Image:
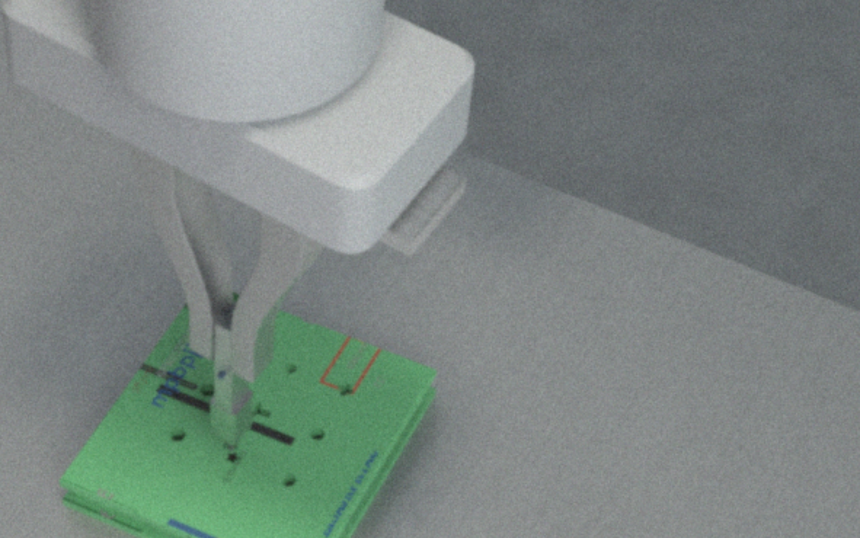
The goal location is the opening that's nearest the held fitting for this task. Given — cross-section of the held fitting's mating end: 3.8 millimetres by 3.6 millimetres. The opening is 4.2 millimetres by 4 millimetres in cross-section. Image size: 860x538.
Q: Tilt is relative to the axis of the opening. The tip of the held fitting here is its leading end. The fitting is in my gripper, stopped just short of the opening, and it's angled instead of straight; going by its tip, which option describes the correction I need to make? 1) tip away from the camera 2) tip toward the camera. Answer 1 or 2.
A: 2
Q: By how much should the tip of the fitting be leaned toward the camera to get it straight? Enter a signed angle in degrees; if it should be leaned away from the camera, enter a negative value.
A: 2°
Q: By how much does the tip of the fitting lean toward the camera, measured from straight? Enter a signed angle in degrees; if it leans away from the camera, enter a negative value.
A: -2°
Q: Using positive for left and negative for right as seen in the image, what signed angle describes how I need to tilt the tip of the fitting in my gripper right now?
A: -3°
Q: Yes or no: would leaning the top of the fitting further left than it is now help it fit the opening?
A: yes
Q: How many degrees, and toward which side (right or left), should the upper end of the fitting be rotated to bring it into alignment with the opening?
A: 3° to the left
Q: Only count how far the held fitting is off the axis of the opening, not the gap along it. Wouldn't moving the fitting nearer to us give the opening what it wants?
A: Yes
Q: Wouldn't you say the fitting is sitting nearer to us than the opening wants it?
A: No
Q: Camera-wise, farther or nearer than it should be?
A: Farther
